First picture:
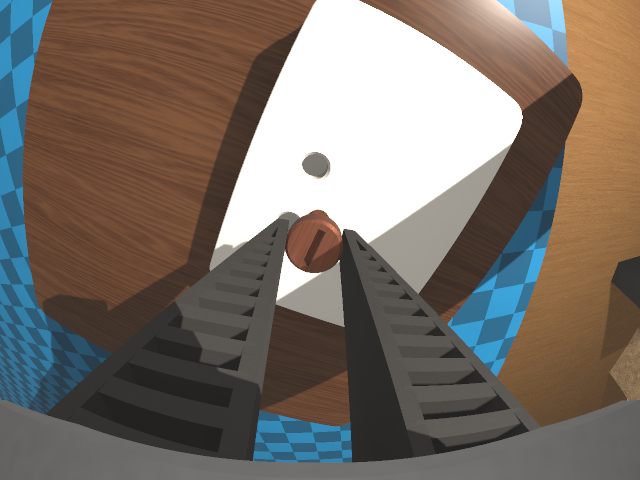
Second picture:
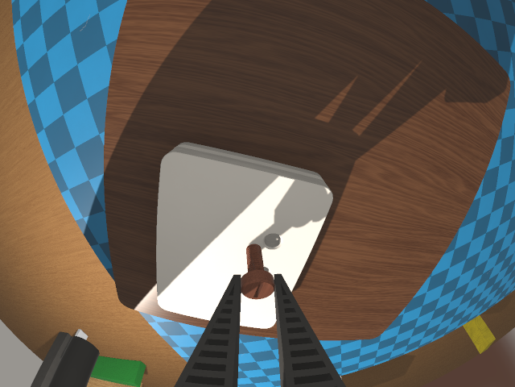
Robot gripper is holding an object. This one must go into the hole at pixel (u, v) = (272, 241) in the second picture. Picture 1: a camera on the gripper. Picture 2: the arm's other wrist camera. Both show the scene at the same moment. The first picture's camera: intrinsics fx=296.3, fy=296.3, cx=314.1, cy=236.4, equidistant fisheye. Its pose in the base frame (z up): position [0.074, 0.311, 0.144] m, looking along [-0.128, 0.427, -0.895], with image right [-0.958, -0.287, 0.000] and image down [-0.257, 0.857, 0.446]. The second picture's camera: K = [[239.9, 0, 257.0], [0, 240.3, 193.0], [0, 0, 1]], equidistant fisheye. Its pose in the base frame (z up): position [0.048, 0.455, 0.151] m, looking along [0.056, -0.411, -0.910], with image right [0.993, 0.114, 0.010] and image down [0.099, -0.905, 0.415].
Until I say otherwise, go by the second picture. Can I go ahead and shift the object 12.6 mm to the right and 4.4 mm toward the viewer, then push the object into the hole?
No. Tilt the object's tail end 4.1 deg to the left and 7.5 deg toward the viewer, pivoting on its leading end. Then make that move, and guide it straight in.
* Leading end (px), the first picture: (318,220)
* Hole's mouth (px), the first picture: (288,225)
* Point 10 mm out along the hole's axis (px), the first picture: (286,235)
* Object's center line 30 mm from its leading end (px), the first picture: (314,244)
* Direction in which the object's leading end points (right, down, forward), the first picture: [0.05, -0.32, 0.95]
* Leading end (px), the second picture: (253,248)
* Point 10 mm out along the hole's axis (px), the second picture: (273,251)
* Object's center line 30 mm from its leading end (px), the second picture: (257,285)
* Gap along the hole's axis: 0.8 mm
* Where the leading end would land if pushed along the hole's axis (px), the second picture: (253,248)
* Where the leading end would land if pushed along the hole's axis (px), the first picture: (318,219)
